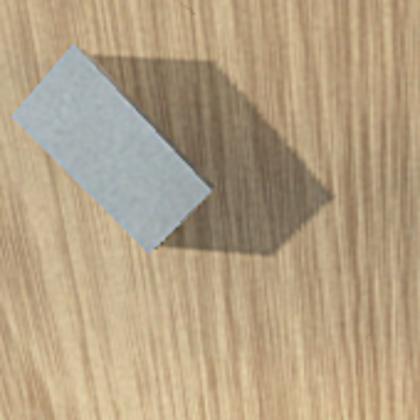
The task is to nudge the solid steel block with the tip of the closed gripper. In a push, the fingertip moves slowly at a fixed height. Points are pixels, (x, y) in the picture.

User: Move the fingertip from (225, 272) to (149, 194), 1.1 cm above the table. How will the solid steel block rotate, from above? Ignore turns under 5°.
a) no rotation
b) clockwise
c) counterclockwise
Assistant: a
